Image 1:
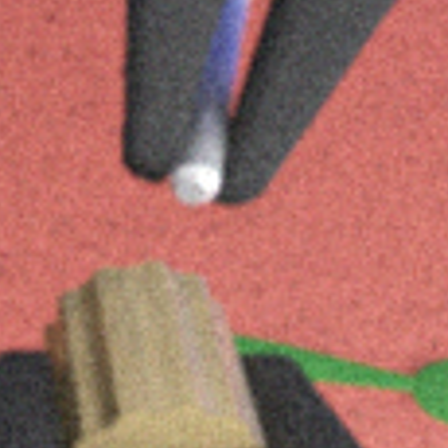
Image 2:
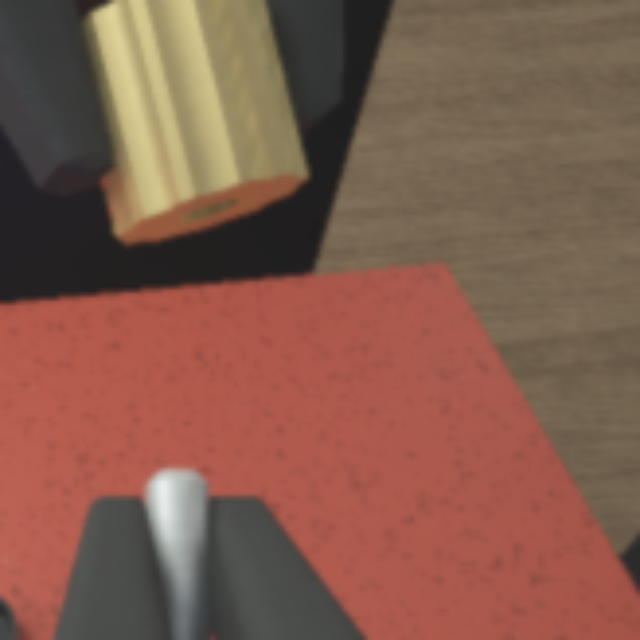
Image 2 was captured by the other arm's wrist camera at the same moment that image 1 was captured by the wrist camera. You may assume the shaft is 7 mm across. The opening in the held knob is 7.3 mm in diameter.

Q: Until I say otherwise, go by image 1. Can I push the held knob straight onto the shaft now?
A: No. Swing the held knob's back end 16° to the left and 6° further from the camera, pivoting on its leading end. Move the held knob 0.0039 m to the right and 0.0025 m further from the camera. Then guide it straight on.
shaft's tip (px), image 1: (191, 191)
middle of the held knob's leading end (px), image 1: (132, 329)
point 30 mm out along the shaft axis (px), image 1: (162, 344)
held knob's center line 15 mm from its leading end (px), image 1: (151, 419)
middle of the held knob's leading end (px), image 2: (210, 210)
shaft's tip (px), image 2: (176, 472)
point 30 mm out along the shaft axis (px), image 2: (170, 221)
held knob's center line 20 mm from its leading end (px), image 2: (167, 41)
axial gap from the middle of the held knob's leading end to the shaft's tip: 0.0307 m
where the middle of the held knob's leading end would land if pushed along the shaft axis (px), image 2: (217, 470)
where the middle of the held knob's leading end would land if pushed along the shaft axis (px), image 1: (167, 173)
